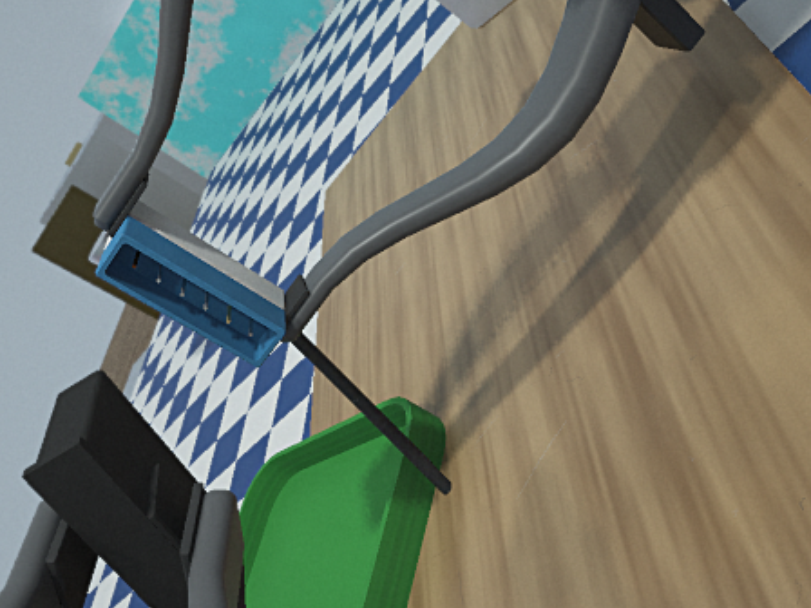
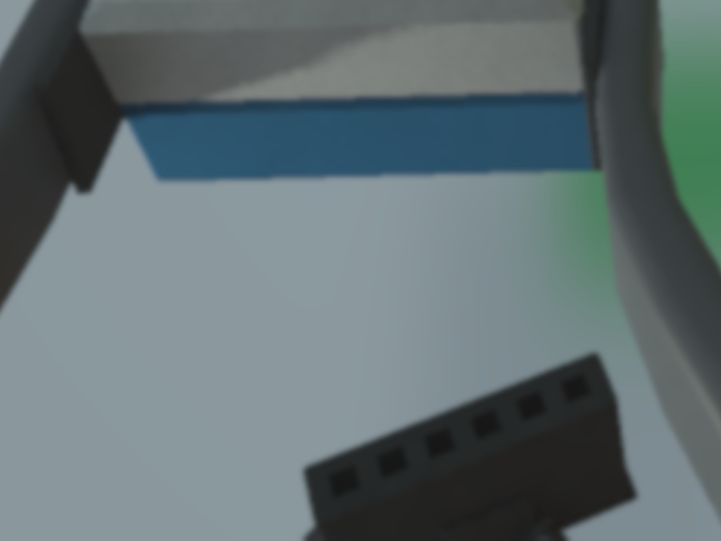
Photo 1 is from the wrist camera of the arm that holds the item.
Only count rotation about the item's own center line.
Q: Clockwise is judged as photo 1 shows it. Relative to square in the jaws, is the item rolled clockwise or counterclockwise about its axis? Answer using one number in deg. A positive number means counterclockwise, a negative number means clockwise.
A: 27
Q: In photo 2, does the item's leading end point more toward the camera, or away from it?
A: toward
